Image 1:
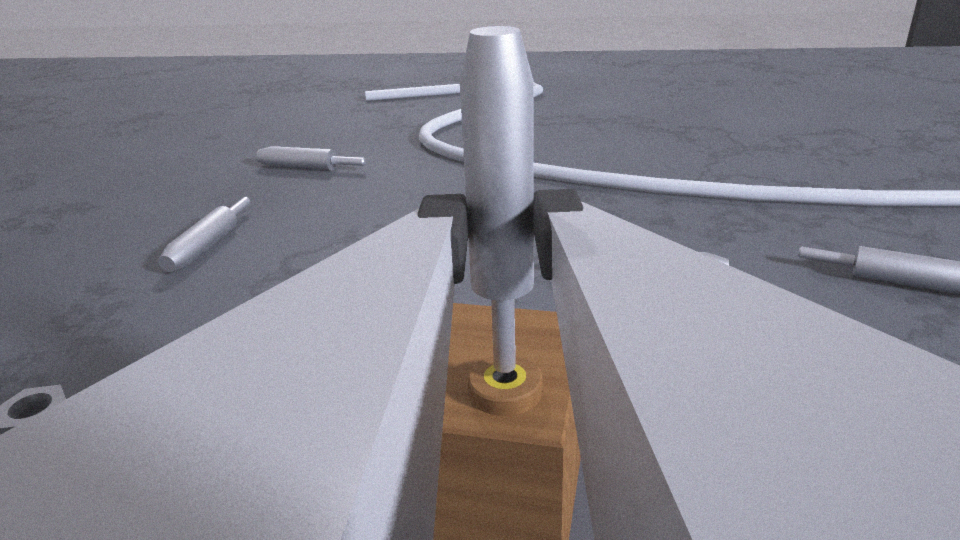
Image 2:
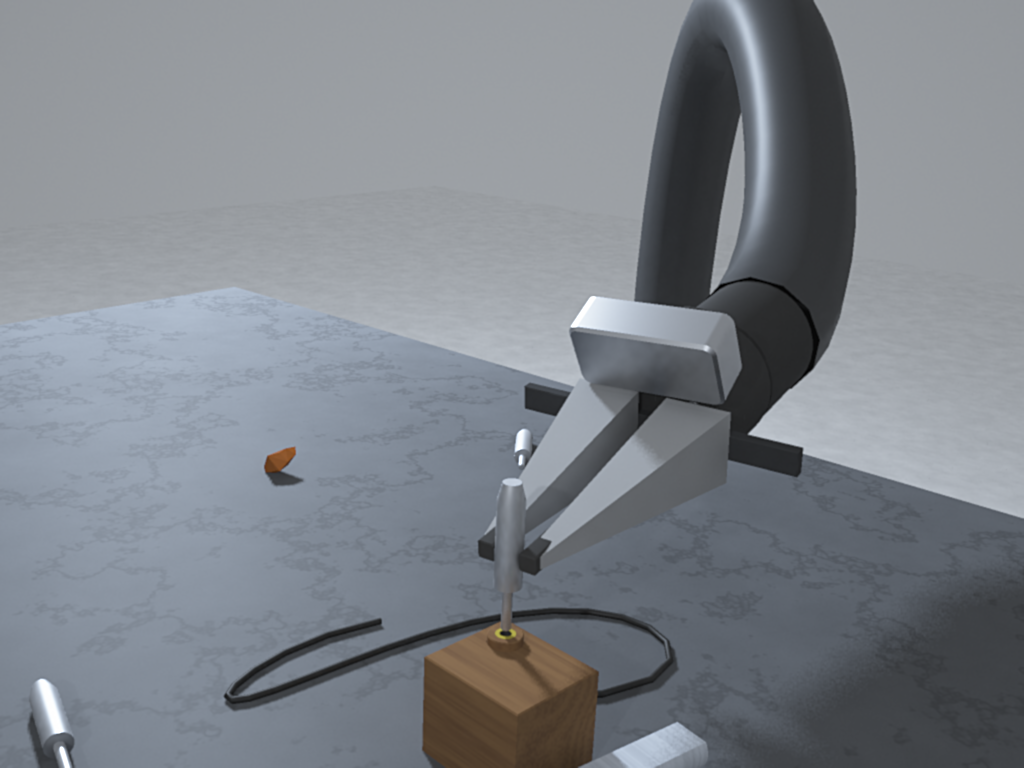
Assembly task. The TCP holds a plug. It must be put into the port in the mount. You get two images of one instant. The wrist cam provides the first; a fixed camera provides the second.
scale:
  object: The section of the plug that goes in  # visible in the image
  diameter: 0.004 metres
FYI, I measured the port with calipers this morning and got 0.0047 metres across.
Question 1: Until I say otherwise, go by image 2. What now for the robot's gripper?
It's lined up and straight, so guide it straight in.
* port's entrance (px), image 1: [505, 375]
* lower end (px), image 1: [504, 368]
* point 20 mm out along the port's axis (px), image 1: [501, 281]
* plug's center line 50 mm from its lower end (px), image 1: [496, 95]
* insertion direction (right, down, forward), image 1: [0.04, 0.87, 0.50]
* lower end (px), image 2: [505, 629]
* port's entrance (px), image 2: [505, 633]
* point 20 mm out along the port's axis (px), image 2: [507, 585]
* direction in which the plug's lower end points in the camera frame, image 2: [-0.04, 0.95, 0.30]
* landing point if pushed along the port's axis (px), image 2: [505, 633]
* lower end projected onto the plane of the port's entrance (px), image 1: [504, 375]
